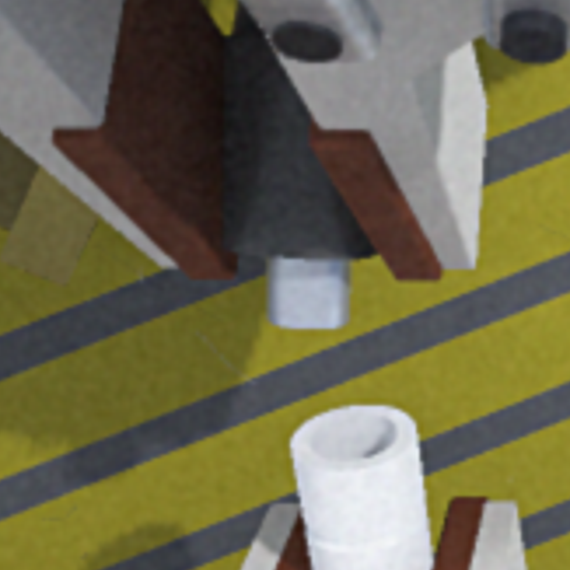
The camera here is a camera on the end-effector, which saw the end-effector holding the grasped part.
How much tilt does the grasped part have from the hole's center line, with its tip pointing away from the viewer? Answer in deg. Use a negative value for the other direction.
-15

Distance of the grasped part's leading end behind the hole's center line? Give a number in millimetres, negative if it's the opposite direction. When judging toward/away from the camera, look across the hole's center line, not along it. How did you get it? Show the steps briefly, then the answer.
Tip at (308, 321), hole at (354, 436)
Gap along the axis ≈ 12.2 mm
Pushed straight in, it lands at (325, 422)
Its miss has a component of 18.5 px away from the viewer
Scale that way ≈ 4.93 px/mm
Offset = 18.5 / 4.93 = 3.8 mm
Answer: 3.8

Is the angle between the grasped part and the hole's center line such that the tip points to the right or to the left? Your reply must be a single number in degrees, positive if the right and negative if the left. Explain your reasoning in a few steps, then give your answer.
Tip at (308, 321)
10 mm back along its center line: (310, 224)
If it were straight, that would be at (294, 231)
The difference has a component of 17.7 px to the right
At about 10.51 px/mm, that's 17.7 / 10.51 = 1.7 mm
Its rear end leans asin(1.7 / 10) = 10° that way, so its tip points to the left
Answer: -10

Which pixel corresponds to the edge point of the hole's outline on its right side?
(398, 429)

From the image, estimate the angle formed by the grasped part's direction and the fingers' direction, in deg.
60

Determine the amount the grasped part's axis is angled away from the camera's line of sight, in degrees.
79

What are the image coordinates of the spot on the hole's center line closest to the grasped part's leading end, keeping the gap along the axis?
(338, 334)
